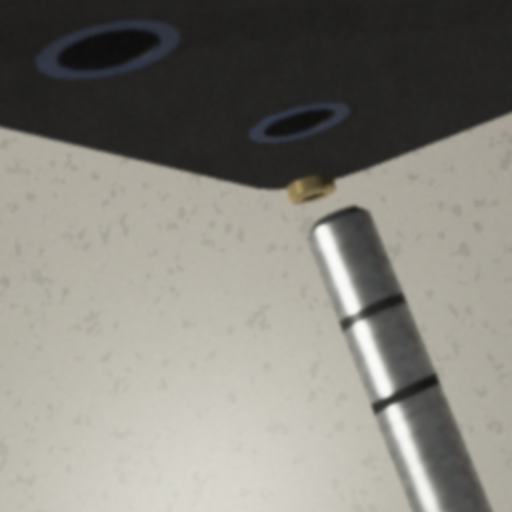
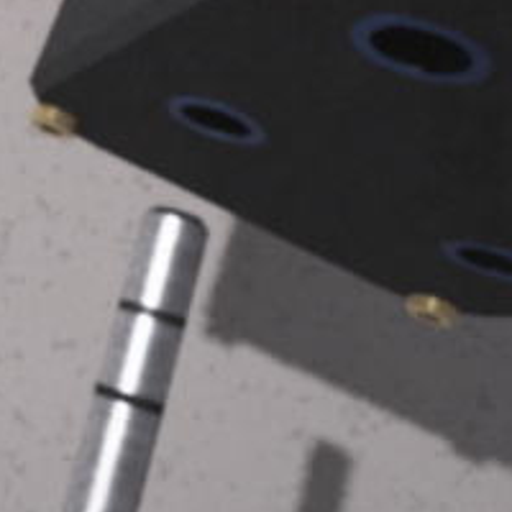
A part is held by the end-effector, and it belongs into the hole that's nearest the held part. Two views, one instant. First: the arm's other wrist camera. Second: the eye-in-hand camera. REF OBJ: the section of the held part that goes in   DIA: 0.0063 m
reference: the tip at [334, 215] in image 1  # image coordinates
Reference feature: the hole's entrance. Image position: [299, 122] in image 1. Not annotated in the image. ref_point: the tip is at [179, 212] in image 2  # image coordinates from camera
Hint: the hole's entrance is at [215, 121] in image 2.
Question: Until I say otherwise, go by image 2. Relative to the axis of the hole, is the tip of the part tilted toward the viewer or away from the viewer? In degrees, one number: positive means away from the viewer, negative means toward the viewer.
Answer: -6

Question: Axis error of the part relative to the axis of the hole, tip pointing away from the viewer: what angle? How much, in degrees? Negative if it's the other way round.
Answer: -6

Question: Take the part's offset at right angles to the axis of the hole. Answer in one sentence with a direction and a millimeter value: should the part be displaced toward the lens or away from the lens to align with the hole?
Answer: It should be displaced 1.9 mm toward the lens.

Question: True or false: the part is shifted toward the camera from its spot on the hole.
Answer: False

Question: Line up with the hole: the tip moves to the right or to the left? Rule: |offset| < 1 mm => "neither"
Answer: neither

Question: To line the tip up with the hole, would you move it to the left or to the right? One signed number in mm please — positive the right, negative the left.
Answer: +0.4

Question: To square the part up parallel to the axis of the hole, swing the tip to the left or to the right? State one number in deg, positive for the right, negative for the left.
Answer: +4

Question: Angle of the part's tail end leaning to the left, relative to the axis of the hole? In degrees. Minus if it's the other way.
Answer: -4
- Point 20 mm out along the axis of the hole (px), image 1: [354, 335]
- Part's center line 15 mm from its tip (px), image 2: [135, 376]
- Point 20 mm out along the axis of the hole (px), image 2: [145, 325]
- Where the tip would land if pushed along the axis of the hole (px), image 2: [209, 125]
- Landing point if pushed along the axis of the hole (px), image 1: [311, 124]

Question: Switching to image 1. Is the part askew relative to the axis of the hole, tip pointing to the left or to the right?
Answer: Left

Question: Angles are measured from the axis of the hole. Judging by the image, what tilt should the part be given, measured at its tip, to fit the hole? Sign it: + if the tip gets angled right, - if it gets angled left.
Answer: 7°
